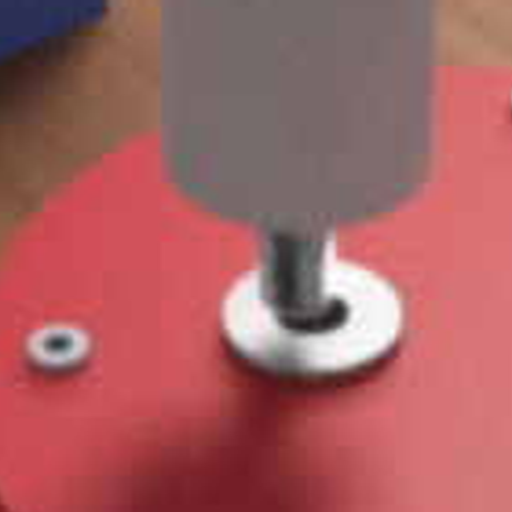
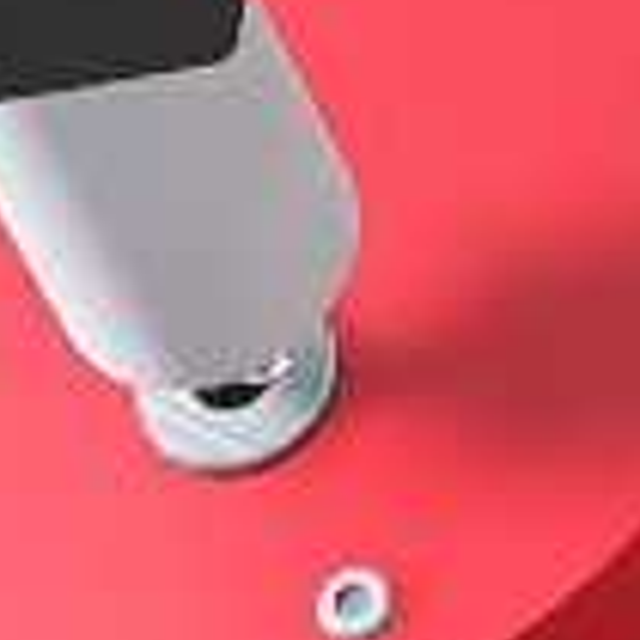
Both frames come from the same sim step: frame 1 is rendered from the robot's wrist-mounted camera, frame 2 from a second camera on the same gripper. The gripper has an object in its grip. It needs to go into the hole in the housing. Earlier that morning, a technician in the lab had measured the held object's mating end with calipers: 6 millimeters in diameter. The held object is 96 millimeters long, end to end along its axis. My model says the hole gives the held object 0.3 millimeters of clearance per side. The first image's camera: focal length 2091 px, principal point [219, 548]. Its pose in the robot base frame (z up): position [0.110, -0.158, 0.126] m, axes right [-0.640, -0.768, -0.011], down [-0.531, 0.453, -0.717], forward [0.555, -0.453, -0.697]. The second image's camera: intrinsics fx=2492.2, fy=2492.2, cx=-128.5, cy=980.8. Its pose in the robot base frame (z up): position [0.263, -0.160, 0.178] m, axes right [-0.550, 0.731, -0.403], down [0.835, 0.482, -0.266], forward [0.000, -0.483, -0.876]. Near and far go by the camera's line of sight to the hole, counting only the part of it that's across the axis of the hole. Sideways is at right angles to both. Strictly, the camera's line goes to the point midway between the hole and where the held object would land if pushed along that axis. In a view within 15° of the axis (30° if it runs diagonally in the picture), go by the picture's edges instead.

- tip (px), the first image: [293, 296]
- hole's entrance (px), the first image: [311, 311]
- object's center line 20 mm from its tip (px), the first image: [297, 79]
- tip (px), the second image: [258, 349]
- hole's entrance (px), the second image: [232, 370]
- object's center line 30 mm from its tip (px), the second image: [126, 108]
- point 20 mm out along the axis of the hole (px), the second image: [148, 225]
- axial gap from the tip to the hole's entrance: 3.6 mm
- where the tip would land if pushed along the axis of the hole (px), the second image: [272, 373]
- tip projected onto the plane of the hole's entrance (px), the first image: [293, 332]
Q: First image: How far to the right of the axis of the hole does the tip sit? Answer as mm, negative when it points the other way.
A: -1.5
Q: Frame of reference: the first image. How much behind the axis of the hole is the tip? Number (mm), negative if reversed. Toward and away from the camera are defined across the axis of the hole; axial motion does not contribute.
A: -2.7
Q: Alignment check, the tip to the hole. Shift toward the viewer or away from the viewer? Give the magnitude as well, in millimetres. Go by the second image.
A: away, 2.0 mm
